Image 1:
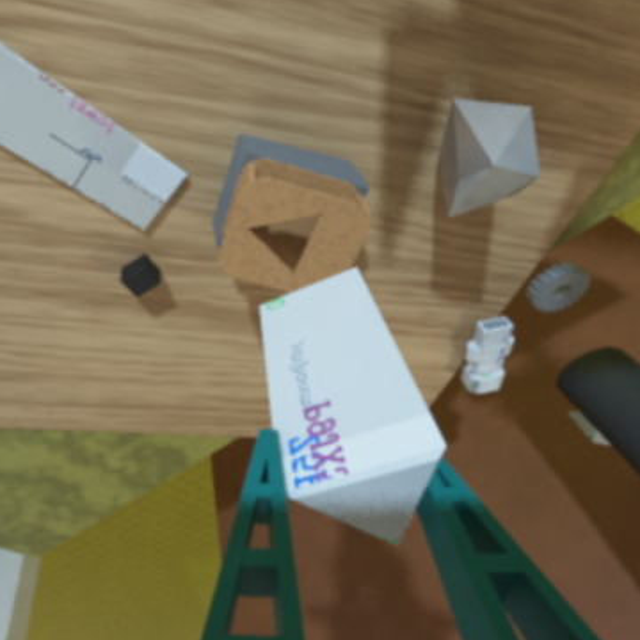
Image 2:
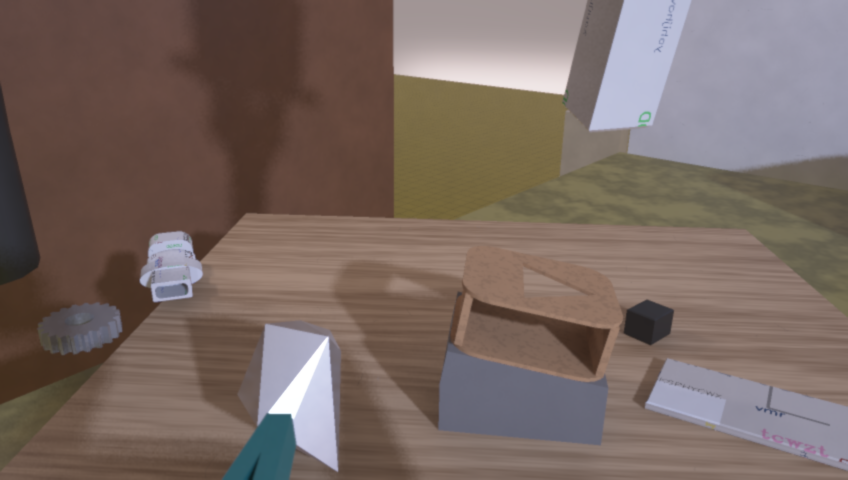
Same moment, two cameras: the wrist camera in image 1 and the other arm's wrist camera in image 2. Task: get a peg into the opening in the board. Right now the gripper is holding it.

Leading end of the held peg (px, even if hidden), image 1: (316, 307)
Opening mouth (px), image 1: (287, 239)
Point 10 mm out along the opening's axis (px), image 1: (288, 250)
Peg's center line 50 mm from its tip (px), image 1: (351, 426)
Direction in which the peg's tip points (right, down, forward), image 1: [0.03, -0.54, 0.84]
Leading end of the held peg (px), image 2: (599, 122)
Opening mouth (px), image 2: (547, 284)
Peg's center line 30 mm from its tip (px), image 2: (624, 31)
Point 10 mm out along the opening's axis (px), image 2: (554, 261)
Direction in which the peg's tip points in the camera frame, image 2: [-0.14, 0.89, 0.44]
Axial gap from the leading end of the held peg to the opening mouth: 68.4 mm
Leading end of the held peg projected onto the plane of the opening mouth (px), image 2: (549, 299)
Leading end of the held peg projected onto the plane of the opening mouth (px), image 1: (299, 213)
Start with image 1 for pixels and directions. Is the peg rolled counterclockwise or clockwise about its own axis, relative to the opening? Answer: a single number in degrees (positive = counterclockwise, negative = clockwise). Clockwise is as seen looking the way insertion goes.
12
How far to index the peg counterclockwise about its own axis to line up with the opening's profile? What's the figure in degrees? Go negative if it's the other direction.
-12
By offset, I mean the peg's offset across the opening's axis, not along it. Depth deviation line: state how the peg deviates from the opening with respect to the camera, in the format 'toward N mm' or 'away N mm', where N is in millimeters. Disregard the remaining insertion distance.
toward 12.0 mm
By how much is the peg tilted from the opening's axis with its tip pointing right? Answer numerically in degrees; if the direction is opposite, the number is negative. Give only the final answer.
-3
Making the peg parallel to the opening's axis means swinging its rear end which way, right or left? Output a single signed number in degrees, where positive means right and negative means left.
-3
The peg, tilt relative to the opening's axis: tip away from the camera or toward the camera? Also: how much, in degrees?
Away, 3 degrees
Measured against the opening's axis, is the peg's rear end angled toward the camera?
Yes
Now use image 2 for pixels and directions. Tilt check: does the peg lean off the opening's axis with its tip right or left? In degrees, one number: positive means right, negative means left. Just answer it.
0
